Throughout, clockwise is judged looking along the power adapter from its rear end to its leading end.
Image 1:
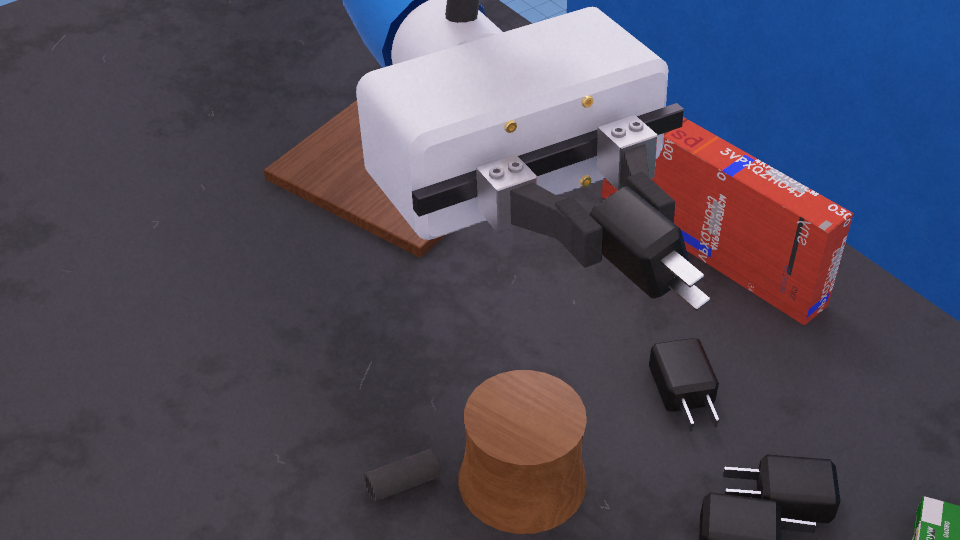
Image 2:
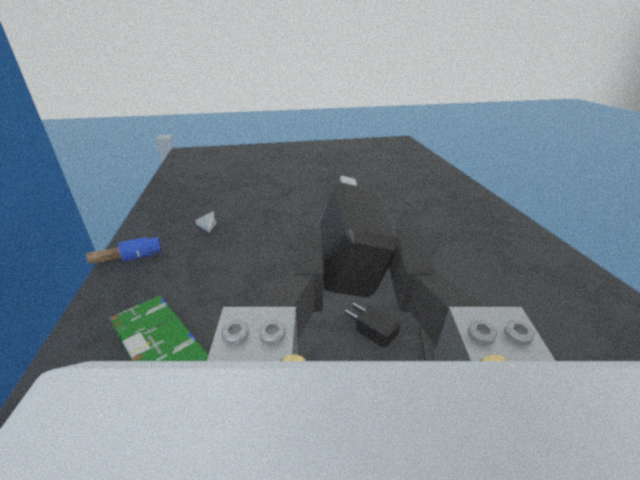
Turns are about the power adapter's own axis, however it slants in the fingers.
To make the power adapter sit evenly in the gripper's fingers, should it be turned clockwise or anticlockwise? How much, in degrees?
Anticlockwise, 17°
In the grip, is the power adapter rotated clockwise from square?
Yes
